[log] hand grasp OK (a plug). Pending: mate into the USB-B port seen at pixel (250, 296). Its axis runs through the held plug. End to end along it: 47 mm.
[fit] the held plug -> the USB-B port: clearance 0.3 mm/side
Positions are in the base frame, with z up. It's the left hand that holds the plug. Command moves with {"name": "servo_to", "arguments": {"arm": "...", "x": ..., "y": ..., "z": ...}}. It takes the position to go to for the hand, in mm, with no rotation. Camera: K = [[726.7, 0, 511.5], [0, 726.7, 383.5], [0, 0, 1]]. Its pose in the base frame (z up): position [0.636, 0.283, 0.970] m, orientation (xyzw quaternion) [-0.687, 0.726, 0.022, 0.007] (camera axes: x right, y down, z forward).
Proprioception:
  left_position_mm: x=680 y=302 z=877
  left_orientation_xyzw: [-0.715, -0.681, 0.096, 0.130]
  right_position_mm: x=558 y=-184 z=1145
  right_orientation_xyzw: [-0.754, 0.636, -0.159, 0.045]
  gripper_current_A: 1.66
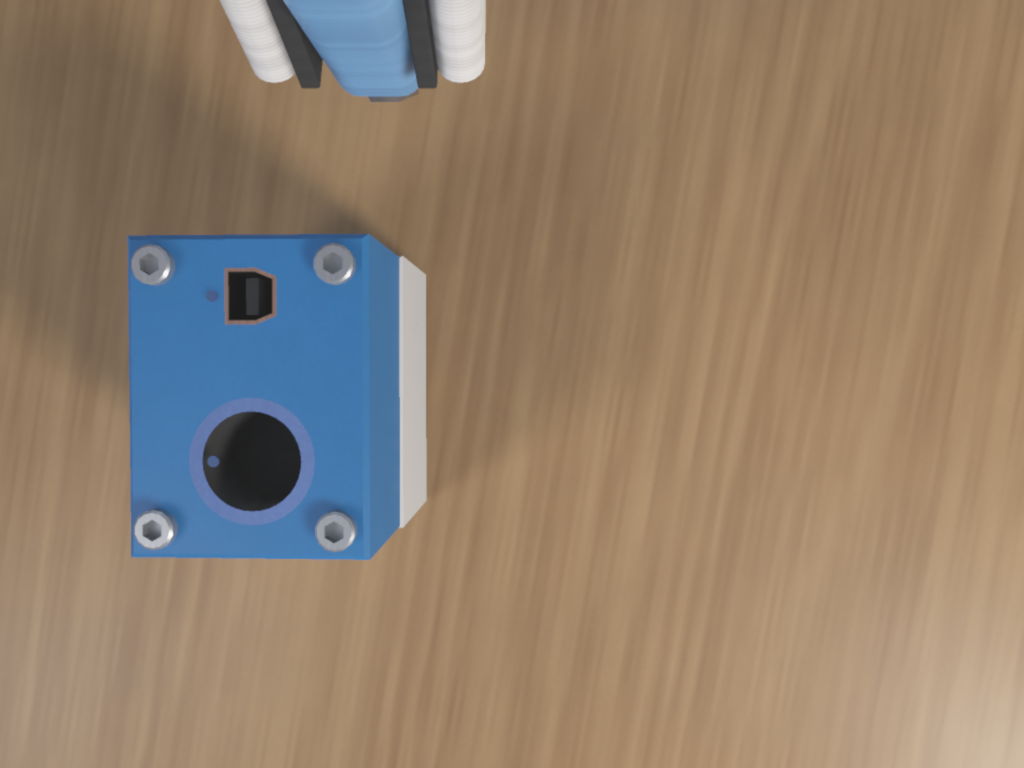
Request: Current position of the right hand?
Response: x=558 y=-184 z=1145
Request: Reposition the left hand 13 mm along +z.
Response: {"name": "servo_to", "arguments": {"arm": "left", "x": 680, "y": 302, "z": 890}}
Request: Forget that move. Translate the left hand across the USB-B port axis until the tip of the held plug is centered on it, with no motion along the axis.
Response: {"name": "servo_to", "arguments": {"arm": "left", "x": 650, "y": 332, "z": 877}}
